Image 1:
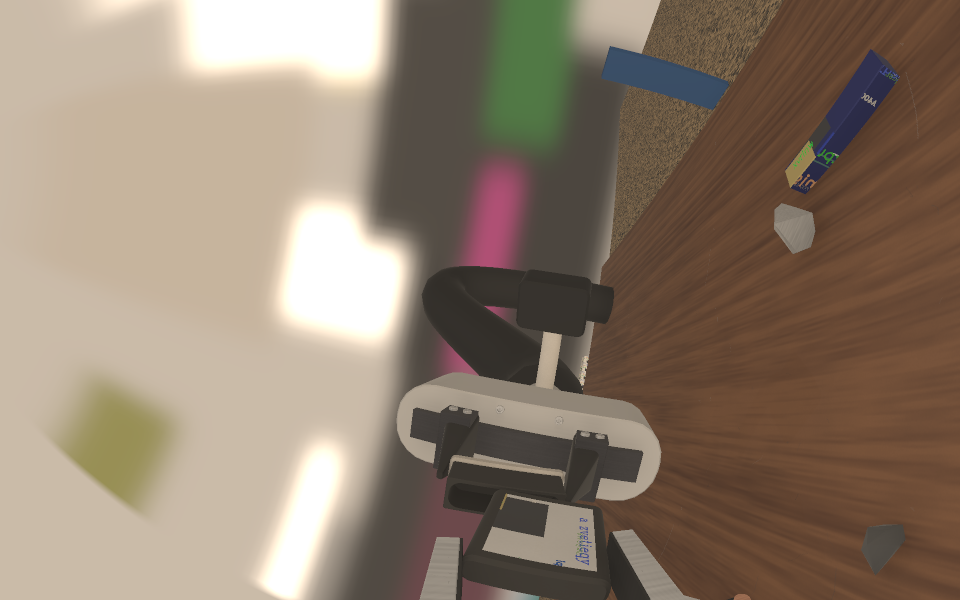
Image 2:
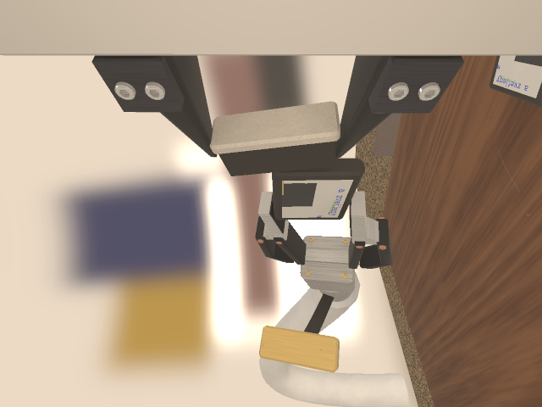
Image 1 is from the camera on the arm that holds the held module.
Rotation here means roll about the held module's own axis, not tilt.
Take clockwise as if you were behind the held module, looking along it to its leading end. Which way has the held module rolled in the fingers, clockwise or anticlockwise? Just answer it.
clockwise

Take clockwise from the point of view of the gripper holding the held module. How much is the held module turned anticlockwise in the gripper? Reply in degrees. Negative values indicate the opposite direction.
-8

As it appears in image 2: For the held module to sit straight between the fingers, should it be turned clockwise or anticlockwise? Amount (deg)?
8° clockwise
